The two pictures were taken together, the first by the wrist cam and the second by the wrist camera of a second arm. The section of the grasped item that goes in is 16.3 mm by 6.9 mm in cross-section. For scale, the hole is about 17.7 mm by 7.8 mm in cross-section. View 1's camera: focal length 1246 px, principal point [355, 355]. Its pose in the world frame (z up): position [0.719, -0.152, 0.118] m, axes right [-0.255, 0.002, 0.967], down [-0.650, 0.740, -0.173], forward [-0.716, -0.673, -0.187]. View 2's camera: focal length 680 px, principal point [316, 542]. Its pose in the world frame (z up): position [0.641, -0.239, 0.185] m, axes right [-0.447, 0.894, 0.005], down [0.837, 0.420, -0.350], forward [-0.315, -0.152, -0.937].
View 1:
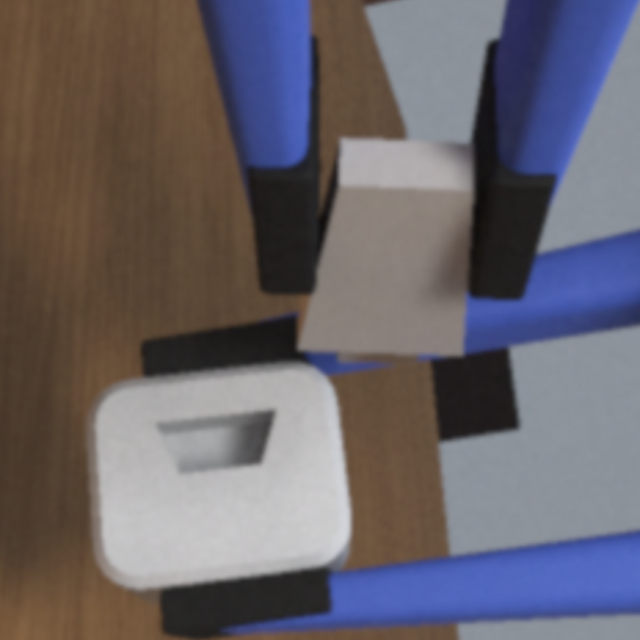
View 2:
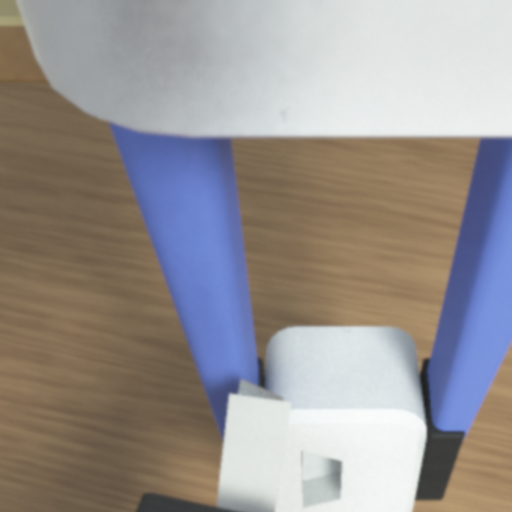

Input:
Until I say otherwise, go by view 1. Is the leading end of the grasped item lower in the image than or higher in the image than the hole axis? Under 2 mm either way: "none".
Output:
higher
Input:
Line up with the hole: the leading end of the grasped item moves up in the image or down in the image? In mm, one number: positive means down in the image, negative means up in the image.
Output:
+13.1
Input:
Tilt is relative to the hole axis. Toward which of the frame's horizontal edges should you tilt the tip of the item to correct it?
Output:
Toward the top edge
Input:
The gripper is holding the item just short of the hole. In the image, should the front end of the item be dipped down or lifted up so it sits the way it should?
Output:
up
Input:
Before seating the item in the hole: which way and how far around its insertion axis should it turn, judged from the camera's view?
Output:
counterclockwise 8°
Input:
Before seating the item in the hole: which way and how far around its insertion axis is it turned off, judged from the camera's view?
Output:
clockwise 8°
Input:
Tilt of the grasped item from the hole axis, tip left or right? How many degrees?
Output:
1° left
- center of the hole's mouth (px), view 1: [218, 442]
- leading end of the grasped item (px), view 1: [377, 341]
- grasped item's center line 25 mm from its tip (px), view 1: [389, 271]
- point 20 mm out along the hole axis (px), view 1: [204, 408]
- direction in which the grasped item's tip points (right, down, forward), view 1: [-0.04, 0.33, 0.94]
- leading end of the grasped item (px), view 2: [259, 418]
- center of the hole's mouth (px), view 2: [321, 480]
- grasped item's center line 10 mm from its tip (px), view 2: [253, 464]
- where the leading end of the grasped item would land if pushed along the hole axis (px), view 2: [261, 388]
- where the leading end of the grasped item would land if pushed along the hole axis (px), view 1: [376, 355]
